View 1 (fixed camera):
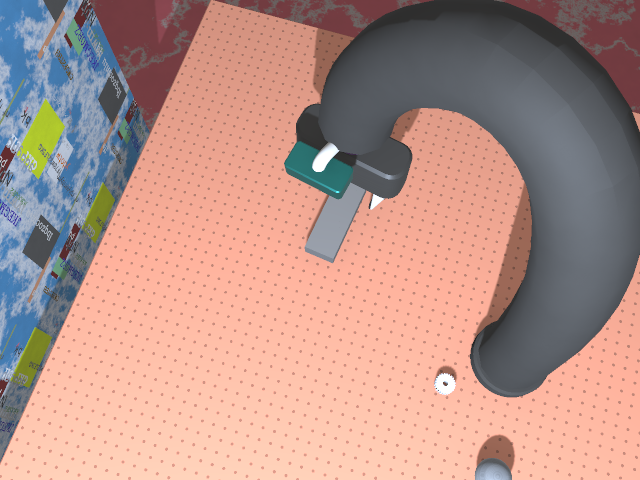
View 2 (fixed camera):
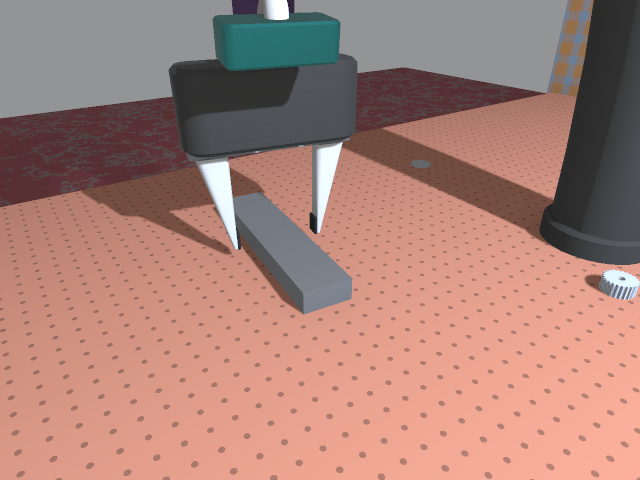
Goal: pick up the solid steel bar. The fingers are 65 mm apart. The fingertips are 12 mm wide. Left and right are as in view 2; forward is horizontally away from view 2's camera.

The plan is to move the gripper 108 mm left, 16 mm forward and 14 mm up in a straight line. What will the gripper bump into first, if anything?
The solid steel bar
